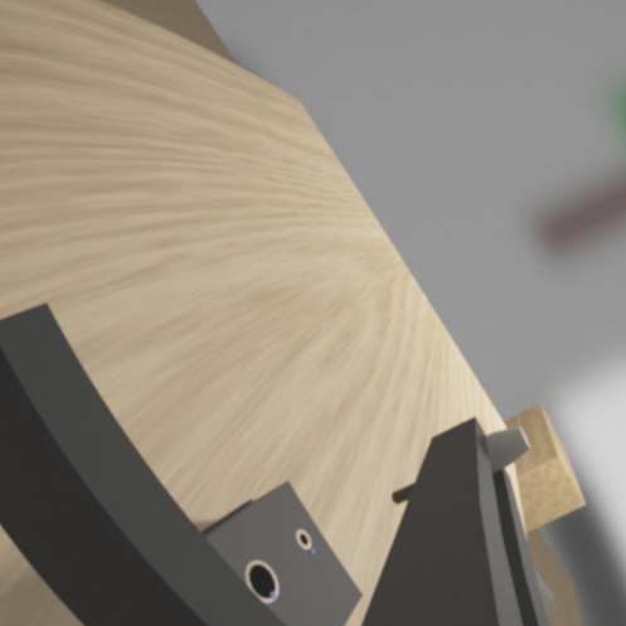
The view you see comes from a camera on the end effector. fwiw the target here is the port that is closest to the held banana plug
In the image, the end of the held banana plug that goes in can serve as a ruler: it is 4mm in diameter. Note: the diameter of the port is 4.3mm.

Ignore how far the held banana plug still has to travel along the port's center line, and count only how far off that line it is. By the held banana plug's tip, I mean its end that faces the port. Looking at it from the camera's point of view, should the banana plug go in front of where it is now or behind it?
behind
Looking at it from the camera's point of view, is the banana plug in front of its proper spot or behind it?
front
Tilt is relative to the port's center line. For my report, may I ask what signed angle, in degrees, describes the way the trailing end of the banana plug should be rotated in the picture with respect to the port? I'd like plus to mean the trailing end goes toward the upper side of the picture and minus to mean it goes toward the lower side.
+2°
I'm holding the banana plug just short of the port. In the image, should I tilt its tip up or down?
Down
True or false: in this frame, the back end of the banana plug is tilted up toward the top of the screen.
False
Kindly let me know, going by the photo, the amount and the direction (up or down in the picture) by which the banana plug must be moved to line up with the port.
Up, 1.7 mm
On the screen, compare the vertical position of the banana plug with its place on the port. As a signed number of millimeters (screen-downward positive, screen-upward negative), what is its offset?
+1.7 mm
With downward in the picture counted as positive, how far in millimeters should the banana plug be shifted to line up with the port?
-1.7 mm
